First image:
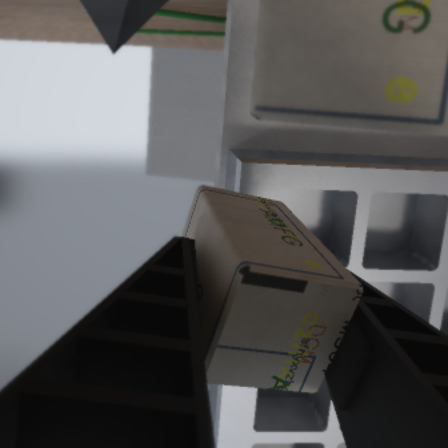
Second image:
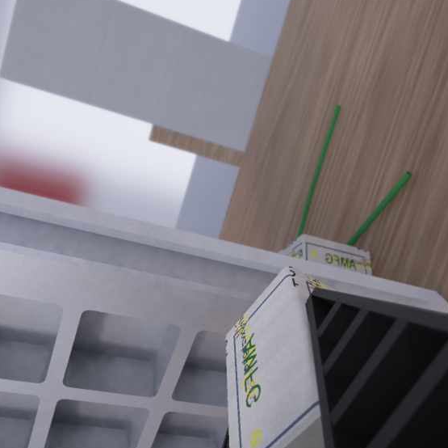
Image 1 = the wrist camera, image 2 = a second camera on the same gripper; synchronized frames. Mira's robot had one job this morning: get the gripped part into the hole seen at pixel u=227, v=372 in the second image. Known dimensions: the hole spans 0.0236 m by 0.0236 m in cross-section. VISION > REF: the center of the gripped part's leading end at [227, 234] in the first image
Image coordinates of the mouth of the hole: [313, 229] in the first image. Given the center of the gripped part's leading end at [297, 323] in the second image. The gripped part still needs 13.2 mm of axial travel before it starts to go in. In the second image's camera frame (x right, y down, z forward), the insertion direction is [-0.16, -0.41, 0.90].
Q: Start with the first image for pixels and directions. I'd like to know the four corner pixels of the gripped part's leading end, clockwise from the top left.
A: [199, 185], [281, 203], [253, 277], [173, 265]

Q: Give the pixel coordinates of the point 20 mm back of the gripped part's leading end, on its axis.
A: [257, 288]

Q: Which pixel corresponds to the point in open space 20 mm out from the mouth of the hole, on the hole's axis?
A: [349, 264]

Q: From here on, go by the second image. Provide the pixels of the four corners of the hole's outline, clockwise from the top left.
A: [198, 329], [285, 344], [252, 410], [169, 400]

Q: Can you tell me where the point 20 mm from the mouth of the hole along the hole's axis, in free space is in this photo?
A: [243, 442]

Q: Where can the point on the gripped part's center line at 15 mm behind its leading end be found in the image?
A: [312, 383]

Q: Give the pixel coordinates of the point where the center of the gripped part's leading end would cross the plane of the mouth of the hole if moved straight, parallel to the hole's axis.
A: [279, 287]

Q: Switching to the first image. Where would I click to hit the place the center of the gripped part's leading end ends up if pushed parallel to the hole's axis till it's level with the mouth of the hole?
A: [218, 214]

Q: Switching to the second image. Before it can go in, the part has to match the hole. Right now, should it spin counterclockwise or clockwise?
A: counterclockwise

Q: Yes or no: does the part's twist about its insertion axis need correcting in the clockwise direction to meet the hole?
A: No

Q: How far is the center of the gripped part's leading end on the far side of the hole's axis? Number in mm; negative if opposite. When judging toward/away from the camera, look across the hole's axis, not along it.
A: -20.3

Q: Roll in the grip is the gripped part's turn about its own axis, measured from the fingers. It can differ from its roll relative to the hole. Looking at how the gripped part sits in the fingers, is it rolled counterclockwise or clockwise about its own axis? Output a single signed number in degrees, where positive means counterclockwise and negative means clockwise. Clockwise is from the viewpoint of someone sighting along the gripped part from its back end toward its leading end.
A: -6

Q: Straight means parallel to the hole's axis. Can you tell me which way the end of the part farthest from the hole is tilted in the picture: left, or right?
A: Left

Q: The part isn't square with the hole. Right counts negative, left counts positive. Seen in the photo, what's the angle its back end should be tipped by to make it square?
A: -9°

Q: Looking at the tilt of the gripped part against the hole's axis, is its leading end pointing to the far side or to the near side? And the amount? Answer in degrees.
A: 1° to the near side

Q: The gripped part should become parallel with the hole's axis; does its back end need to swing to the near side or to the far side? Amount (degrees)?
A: 1° to the near side

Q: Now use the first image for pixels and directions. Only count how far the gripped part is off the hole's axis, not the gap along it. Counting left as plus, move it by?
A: -27.5 mm

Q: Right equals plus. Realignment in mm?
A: 27.5 mm

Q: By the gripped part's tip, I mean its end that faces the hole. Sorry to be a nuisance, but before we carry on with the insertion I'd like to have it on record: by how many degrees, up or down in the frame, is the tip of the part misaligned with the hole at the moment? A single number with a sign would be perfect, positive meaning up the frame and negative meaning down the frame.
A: +7°

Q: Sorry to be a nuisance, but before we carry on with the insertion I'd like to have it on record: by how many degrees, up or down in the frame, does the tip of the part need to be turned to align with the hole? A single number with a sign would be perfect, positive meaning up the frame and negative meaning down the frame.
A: -7°
